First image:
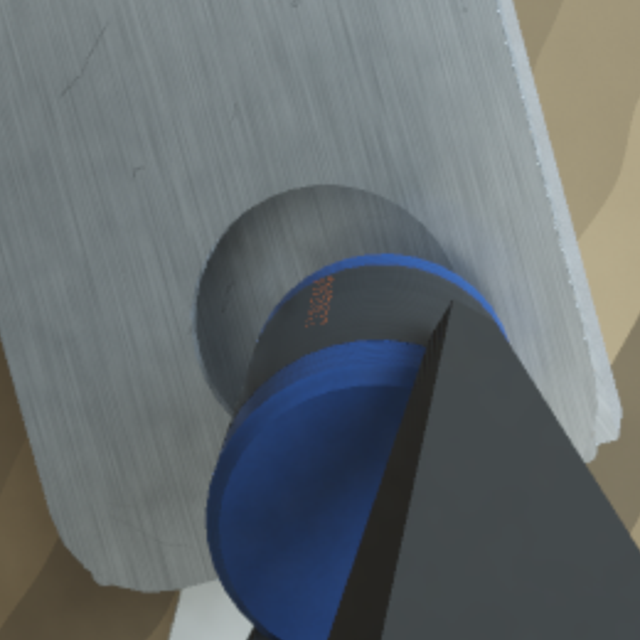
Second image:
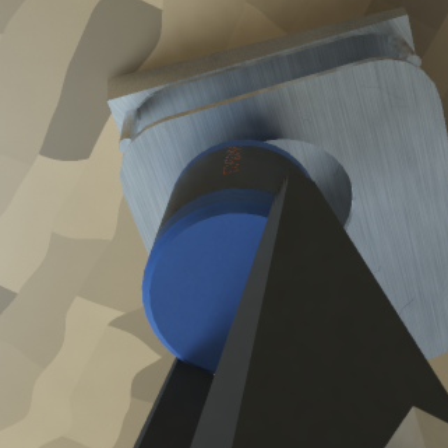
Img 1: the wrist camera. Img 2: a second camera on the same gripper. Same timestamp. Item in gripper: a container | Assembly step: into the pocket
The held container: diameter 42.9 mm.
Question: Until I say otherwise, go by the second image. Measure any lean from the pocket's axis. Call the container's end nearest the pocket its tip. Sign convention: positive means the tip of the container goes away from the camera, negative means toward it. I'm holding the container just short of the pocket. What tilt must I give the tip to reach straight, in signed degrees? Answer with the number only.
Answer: -11
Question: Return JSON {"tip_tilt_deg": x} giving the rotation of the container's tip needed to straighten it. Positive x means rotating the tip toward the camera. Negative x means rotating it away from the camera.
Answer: {"tip_tilt_deg": 11}
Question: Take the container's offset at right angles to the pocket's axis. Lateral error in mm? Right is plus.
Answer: -10 mm
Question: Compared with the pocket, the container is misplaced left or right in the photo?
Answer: Left
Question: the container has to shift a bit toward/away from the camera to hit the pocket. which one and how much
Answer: away, 8 mm
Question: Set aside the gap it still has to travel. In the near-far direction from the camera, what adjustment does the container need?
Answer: Move it farther from the camera.
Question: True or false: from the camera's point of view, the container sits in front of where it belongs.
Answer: True
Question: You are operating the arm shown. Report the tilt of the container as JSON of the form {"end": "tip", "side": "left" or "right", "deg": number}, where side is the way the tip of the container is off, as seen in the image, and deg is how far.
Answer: {"end": "tip", "side": "right", "deg": 4}
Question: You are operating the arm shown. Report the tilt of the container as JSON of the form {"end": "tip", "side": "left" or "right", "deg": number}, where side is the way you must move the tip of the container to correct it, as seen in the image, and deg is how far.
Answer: {"end": "tip", "side": "left", "deg": 4}
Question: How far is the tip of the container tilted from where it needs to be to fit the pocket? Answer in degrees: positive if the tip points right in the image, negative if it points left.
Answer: +4°
